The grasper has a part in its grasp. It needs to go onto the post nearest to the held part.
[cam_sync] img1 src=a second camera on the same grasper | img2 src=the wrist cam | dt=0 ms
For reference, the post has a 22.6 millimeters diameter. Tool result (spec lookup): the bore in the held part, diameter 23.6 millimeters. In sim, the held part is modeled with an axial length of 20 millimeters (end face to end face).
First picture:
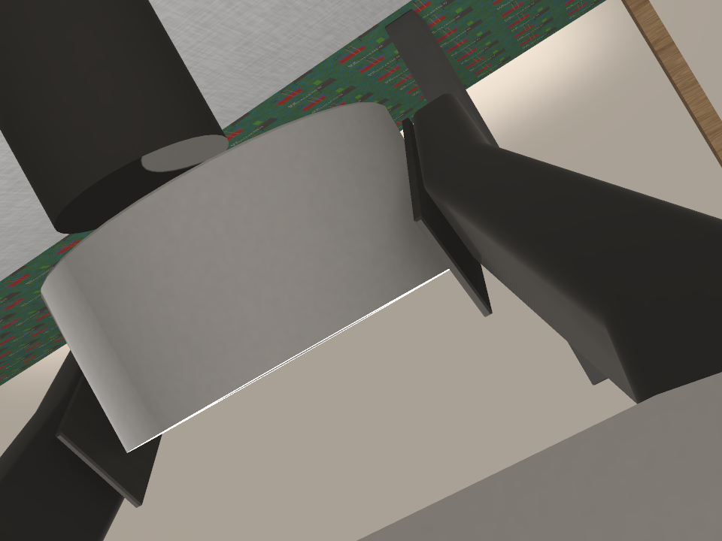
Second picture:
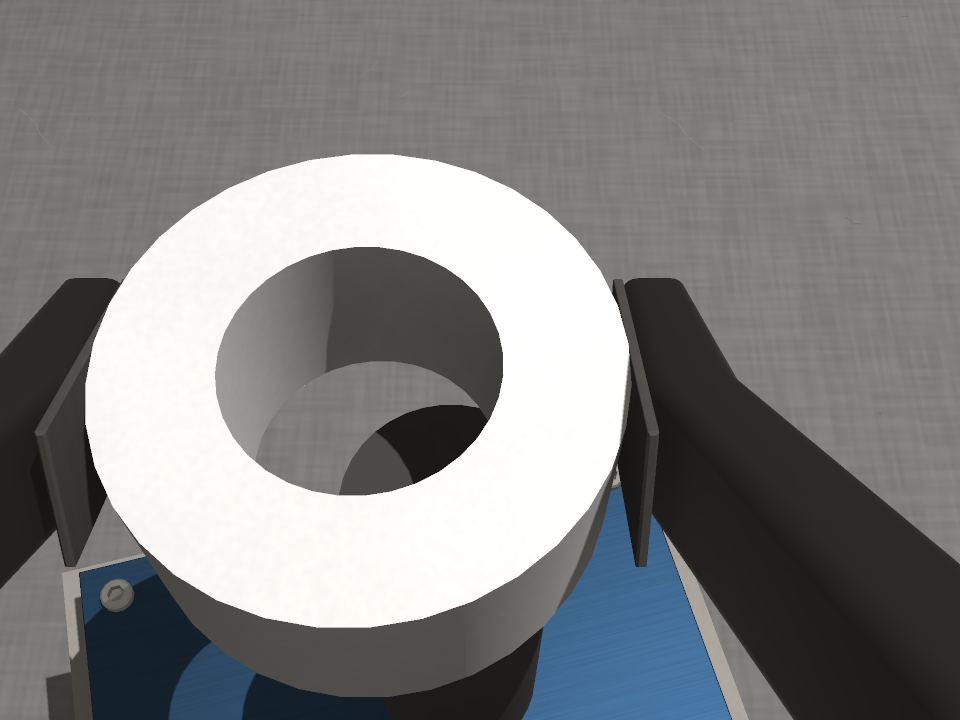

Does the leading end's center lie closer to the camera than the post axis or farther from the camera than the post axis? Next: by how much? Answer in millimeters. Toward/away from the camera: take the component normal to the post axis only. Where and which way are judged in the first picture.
closer, 2.1 mm
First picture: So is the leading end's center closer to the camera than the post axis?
yes
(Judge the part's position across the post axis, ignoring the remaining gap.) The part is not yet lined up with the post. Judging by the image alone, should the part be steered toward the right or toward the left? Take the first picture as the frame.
Toward the left
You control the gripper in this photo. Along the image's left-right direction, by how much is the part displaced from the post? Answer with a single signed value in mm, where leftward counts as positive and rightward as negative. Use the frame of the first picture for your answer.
-6.6 mm
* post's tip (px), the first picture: [144, 185]
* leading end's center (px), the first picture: [220, 205]
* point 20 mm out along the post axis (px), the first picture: [226, 333]
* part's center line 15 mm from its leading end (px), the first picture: [284, 317]
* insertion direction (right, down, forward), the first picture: [-0.50, -0.87, 0.05]
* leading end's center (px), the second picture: [376, 466]
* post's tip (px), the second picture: [449, 502]
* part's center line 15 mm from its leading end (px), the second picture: [364, 391]
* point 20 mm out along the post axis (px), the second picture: [445, 409]
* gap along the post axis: 6.8 mm
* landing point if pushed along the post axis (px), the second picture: [381, 495]
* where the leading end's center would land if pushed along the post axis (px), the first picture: [192, 155]
